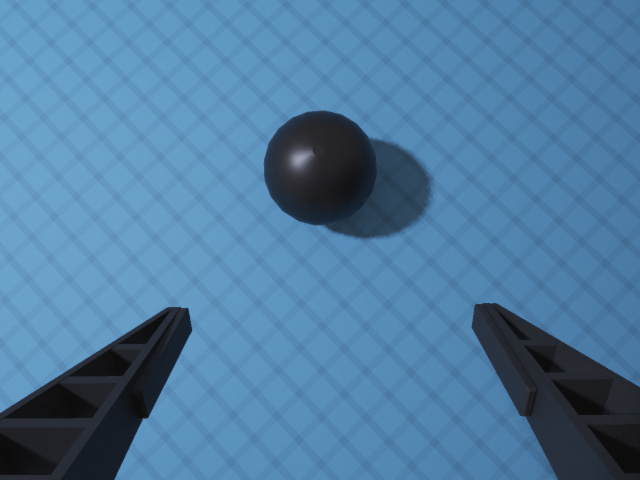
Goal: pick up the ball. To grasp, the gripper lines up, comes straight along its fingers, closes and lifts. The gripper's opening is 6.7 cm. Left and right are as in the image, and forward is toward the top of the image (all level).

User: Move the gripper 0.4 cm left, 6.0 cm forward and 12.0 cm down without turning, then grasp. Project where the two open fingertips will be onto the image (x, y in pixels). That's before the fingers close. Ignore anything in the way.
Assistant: [261, 192] and [384, 189]

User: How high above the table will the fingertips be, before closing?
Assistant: 3.0 cm

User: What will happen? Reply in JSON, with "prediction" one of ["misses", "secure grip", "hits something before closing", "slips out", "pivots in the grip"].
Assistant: {"prediction": "secure grip"}

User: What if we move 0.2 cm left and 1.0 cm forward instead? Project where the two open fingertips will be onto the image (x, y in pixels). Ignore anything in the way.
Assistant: [186, 275] and [463, 271]

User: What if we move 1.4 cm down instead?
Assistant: [208, 315] and [454, 312]

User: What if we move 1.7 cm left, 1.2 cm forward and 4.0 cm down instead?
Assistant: [183, 276] and [380, 273]

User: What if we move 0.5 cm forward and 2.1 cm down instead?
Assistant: [215, 295] and [446, 292]

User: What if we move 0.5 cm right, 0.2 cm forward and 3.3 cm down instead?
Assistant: [242, 305] and [454, 302]

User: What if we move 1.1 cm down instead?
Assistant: [205, 315] and [457, 312]
